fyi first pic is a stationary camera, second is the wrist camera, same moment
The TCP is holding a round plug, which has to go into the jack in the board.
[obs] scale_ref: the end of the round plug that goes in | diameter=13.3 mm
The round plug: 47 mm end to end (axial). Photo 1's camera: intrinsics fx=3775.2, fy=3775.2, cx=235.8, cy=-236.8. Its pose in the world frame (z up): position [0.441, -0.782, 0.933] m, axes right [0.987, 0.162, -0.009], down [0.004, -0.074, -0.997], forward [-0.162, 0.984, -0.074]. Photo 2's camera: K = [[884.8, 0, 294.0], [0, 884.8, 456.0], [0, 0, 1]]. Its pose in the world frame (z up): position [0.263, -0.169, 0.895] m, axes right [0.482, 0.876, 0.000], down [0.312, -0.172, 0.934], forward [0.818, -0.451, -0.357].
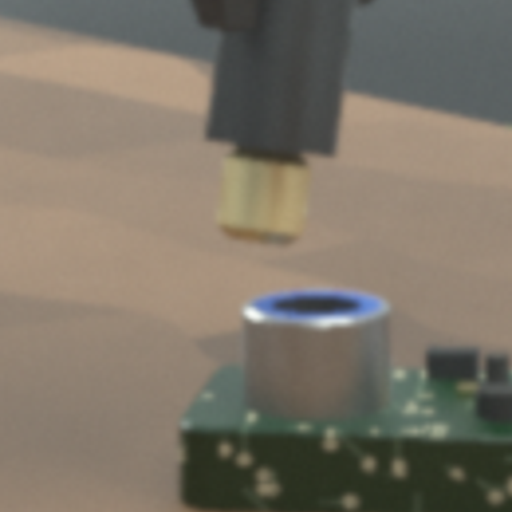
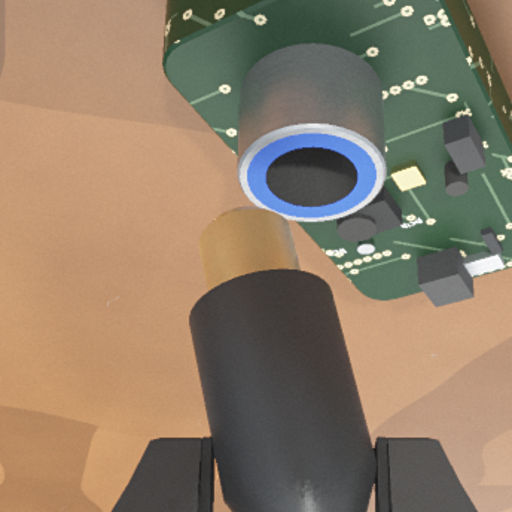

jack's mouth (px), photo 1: (316, 305)
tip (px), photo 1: (257, 241)
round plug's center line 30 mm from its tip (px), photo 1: (283, 43)
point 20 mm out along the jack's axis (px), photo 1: (315, 175)
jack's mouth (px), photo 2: (311, 178)
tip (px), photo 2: (242, 226)
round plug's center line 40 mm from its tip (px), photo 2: (301, 485)
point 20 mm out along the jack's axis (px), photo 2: (312, 292)
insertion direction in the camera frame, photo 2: [0.00, -0.93, 0.36]
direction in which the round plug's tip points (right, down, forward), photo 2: [-0.21, -0.92, 0.34]
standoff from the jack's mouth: 0.0111 m
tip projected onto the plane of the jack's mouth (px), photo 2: (243, 163)
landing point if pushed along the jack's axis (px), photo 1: (258, 314)
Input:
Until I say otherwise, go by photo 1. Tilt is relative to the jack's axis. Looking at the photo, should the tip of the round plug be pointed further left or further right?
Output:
It should be pointed further right.
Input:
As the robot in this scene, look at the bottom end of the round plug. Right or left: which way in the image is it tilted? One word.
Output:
left
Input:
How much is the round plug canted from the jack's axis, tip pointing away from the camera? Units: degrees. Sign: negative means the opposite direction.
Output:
-9.2
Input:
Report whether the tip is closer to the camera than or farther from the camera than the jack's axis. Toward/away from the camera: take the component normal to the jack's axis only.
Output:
closer
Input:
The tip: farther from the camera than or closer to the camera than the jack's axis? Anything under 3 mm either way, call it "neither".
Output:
closer
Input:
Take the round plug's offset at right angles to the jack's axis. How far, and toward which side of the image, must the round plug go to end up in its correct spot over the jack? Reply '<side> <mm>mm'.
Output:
right 8.8mm
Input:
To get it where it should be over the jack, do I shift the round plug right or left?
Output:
right
